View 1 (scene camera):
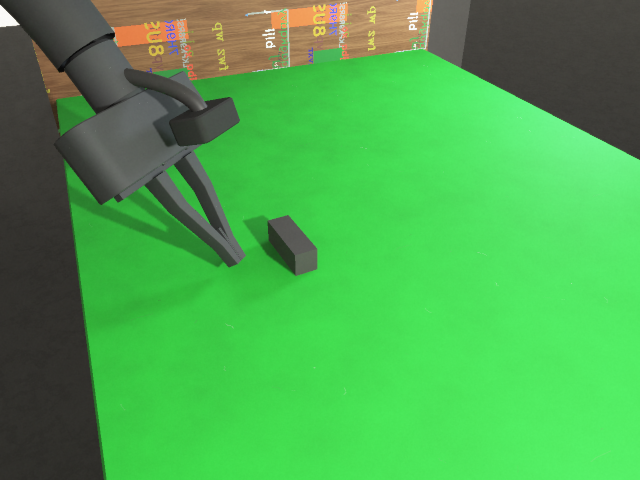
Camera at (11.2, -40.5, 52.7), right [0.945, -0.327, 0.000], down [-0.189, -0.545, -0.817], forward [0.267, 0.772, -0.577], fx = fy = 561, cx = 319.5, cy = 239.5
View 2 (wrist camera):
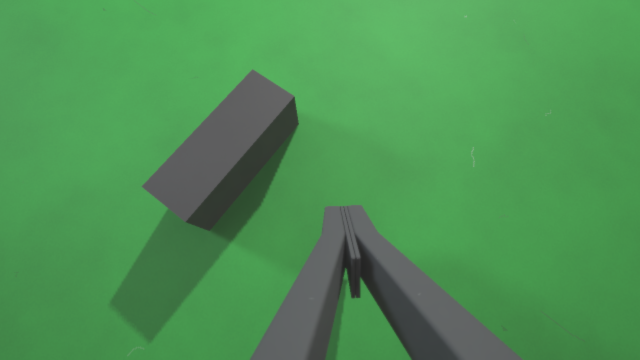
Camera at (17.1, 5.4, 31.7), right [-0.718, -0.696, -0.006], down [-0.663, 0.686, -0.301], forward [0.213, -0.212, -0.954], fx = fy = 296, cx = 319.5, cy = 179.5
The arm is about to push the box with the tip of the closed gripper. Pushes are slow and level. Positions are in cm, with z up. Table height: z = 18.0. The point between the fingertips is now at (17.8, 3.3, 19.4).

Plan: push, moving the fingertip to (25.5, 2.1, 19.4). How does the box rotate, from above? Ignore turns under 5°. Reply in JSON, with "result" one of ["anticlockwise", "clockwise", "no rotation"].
{"result": "anticlockwise"}
